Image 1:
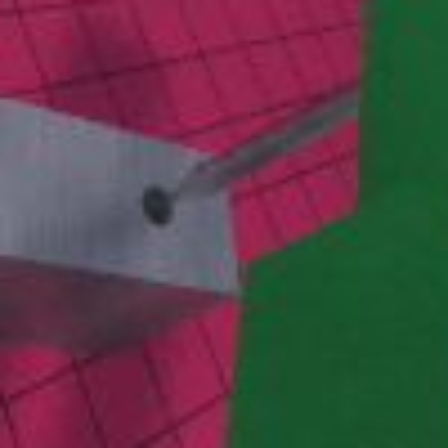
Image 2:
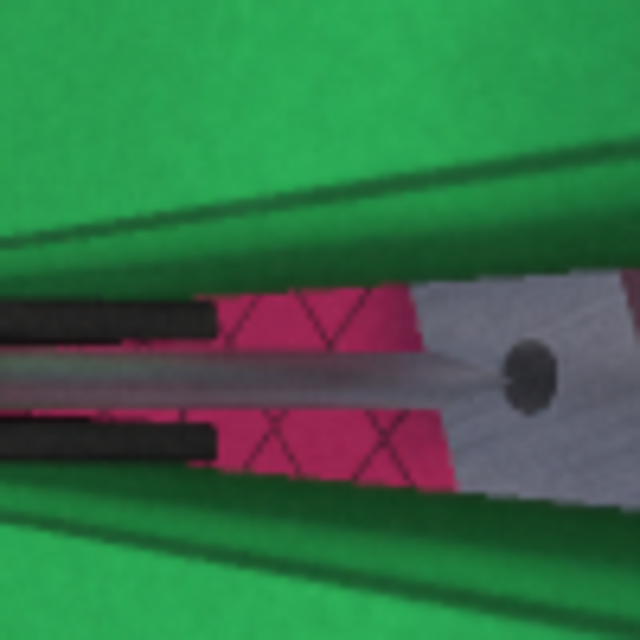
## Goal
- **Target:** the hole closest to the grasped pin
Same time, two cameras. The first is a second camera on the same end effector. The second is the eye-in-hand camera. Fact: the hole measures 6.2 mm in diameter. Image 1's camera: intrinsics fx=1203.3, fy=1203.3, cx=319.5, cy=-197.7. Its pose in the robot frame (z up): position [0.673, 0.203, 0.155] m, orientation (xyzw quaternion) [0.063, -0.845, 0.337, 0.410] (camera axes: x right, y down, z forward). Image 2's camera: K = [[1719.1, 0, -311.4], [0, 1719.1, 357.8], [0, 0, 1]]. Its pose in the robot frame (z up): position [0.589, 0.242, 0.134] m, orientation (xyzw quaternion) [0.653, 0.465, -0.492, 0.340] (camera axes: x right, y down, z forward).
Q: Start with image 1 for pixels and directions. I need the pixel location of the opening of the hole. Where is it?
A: (157, 205)
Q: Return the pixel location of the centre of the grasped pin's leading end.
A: (167, 201)
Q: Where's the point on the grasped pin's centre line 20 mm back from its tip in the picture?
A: (263, 147)
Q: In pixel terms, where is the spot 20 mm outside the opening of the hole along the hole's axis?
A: (253, 153)
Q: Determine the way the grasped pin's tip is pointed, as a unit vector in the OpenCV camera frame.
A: [-0.73, 0.52, 0.44]
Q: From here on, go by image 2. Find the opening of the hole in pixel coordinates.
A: (529, 377)
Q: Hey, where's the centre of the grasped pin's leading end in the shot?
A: (508, 381)
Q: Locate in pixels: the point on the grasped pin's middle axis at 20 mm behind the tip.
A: (296, 380)
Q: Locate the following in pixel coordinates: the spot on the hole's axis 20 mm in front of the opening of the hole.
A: (319, 374)
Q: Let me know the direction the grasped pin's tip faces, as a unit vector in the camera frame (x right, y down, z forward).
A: [0.96, 0.01, 0.28]
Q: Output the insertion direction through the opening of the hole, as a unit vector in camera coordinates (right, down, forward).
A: [0.96, 0.01, 0.28]
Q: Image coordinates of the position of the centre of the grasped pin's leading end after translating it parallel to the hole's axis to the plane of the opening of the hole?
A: (534, 381)
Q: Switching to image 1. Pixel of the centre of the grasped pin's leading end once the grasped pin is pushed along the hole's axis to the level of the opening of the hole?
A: (155, 207)
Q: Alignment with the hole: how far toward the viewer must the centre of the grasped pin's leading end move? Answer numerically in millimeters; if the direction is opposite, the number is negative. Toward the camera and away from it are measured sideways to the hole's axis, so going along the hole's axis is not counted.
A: -1
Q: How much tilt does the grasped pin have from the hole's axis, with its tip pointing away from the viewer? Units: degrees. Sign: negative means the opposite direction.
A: 0.2
